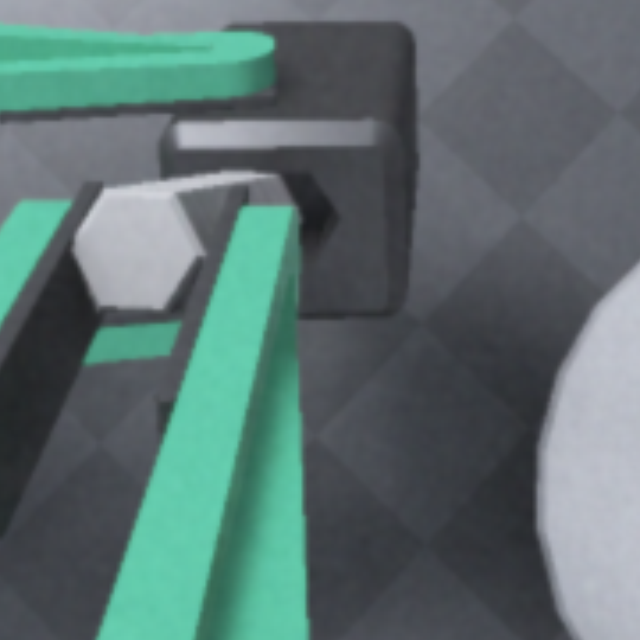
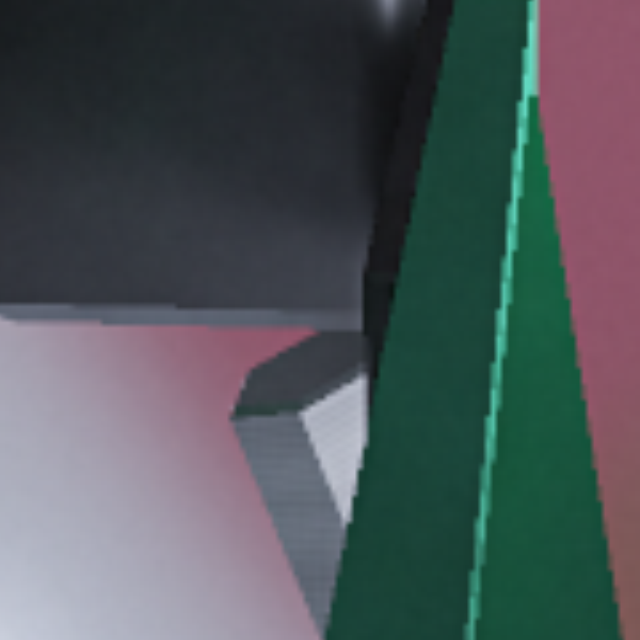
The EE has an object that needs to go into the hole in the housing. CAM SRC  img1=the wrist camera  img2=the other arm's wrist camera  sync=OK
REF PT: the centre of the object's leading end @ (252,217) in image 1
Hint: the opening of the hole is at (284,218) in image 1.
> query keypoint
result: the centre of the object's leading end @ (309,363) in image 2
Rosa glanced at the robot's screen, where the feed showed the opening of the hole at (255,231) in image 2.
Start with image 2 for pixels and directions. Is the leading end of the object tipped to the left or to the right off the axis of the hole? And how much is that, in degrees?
left, 20 deg

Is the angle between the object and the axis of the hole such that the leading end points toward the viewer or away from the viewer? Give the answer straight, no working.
away

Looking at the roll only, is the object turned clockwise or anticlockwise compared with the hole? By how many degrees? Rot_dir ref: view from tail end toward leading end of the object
clockwise, 2 deg

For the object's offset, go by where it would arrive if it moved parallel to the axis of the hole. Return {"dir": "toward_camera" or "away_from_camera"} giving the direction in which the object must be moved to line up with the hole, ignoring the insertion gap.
{"dir": "away_from_camera"}

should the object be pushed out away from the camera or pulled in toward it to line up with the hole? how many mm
pushed out away from the camera, 3.2 mm
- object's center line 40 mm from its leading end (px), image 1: (154,246)
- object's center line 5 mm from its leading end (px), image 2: (336,430)
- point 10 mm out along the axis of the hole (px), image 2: (257,369)
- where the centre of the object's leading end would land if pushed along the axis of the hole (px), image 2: (308,250)
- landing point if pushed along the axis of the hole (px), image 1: (262,189)
